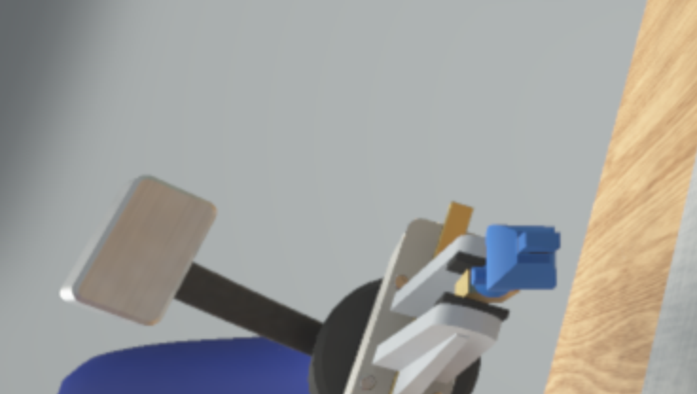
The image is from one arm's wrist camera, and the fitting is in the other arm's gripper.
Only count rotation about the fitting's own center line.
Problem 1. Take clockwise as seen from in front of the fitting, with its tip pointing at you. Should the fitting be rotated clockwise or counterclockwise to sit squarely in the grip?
Clockwise
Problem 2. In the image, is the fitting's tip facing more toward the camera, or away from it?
Toward
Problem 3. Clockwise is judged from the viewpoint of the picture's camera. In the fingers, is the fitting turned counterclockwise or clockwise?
Counterclockwise
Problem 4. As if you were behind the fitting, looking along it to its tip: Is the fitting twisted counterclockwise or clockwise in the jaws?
Clockwise
